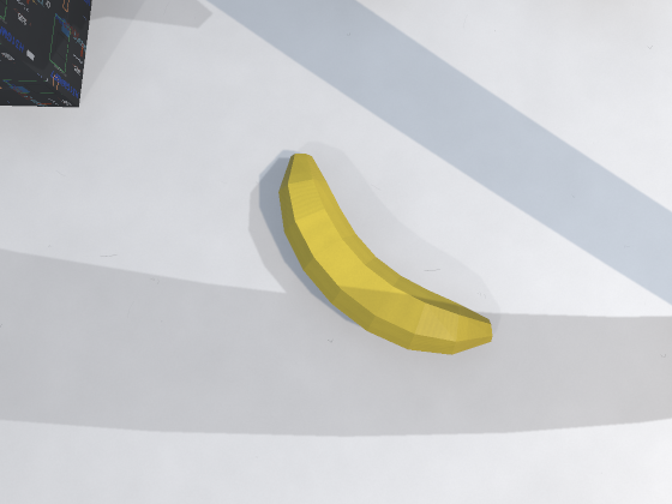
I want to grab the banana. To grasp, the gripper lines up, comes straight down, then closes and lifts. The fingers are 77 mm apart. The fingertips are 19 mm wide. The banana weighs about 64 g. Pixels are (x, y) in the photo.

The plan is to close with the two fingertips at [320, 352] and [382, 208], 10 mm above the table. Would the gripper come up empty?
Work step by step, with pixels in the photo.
Way in: clear.
The fingers overlap it by 18 mm from their tips.
Width at the pads: 39 mm
Once gripped, the pads press on it about 5° from head-on.
Weight: about 64 g
Center of mass: [363, 270], 6 mm horizontally from the middle of where it's gripped
The pads can hold that.
Answer: No
